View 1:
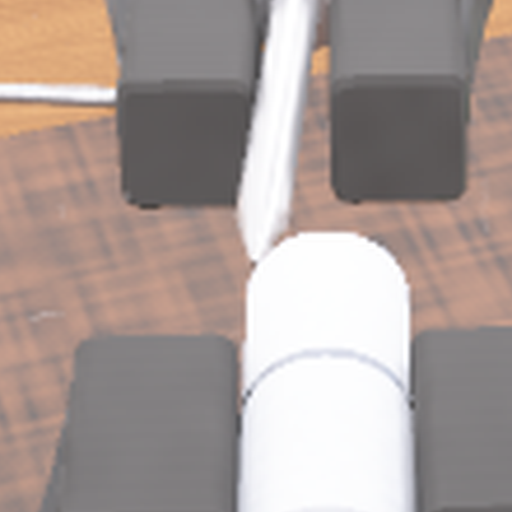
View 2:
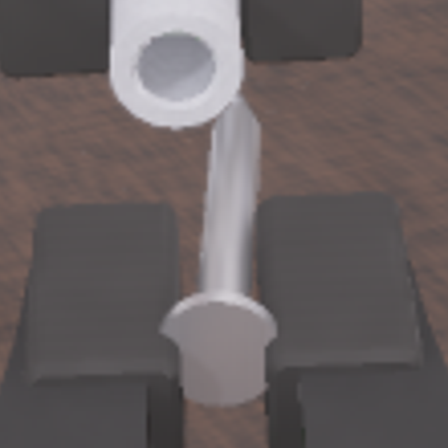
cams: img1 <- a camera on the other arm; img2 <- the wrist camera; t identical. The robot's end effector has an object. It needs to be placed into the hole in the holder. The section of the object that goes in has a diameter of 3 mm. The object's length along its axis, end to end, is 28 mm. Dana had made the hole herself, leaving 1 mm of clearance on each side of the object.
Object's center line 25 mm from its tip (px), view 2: [221, 319]
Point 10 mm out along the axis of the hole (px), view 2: [178, 154]
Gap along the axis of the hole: 3.7 mm
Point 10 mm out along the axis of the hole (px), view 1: [328, 201]
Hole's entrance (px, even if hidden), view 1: [327, 299]
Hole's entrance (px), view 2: [176, 71]
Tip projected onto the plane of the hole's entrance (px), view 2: [237, 68]
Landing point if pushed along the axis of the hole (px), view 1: [253, 301]
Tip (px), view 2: [239, 97]
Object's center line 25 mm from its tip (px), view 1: [292, 27]
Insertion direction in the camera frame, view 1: [-0.01, 0.51, -0.86]
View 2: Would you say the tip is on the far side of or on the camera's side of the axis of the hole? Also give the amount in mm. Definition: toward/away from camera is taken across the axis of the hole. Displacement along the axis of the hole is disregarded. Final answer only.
0.0 mm
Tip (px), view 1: [254, 263]
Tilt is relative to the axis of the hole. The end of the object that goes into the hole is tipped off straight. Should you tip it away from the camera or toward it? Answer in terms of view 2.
toward
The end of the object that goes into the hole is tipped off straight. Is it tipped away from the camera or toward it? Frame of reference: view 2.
away
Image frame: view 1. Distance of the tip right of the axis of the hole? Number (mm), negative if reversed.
-3.9
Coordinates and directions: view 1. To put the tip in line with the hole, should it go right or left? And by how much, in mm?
Right, 3.9 mm
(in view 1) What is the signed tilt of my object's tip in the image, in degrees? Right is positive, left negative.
-4°
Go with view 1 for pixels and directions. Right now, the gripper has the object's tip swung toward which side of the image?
Left
